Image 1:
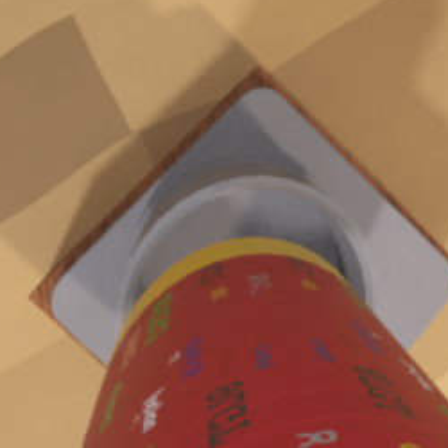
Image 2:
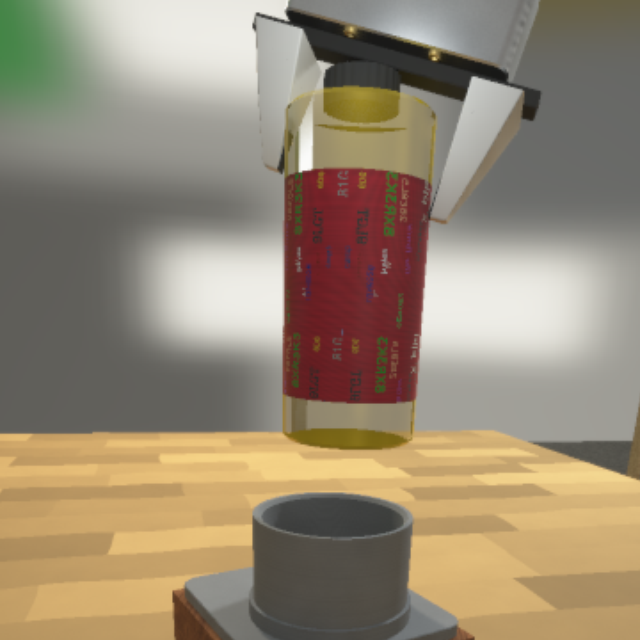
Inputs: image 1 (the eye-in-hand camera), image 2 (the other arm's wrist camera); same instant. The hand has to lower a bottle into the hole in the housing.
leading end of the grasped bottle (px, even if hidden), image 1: (245, 369)
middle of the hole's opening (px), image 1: (253, 311)
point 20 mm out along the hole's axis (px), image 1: (260, 335)
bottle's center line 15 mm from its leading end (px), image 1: (251, 397)
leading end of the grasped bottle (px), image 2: (347, 438)
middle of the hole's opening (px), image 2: (333, 512)
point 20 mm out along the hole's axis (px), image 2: (334, 471)
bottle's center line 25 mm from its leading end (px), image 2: (349, 382)
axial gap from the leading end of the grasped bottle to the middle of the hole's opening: 0.0361 m
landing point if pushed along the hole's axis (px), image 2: (344, 512)
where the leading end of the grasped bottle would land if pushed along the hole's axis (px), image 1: (235, 319)

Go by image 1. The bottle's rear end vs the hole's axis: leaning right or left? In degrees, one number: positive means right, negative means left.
0
